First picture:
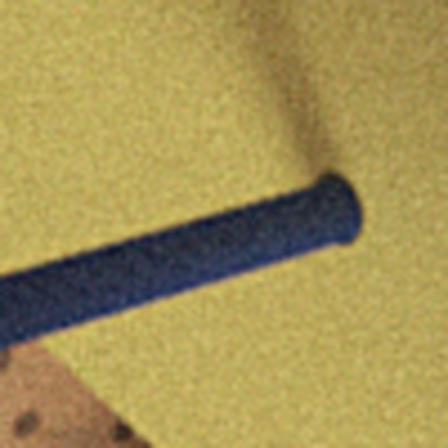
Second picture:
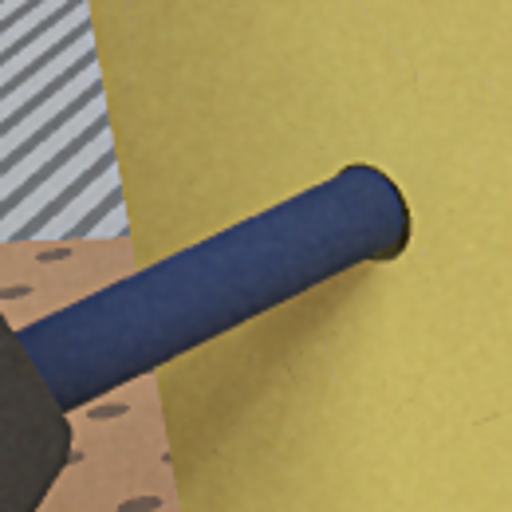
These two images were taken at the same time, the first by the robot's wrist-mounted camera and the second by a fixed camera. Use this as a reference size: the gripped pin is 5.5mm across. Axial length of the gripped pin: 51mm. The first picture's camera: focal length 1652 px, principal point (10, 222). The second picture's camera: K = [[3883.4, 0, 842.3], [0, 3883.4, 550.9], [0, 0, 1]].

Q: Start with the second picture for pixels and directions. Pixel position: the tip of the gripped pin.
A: (368, 208)
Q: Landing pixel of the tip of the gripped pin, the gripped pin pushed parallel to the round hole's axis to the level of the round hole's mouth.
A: (369, 208)
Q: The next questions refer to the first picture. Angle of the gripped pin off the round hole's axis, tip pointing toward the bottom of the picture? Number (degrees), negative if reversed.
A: 0
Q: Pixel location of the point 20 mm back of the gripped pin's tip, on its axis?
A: (142, 269)
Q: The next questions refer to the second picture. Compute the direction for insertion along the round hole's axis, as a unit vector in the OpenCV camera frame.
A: [0.54, -0.38, 0.75]
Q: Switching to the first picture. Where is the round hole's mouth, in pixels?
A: (337, 208)
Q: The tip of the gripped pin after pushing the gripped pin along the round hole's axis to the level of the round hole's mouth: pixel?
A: (339, 210)
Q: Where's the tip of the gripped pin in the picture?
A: (338, 210)
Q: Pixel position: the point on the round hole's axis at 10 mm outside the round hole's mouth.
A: (242, 236)
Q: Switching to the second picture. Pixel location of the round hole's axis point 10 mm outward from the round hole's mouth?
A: (267, 264)
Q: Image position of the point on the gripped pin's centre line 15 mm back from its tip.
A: (211, 287)
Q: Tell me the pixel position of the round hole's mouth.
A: (370, 213)
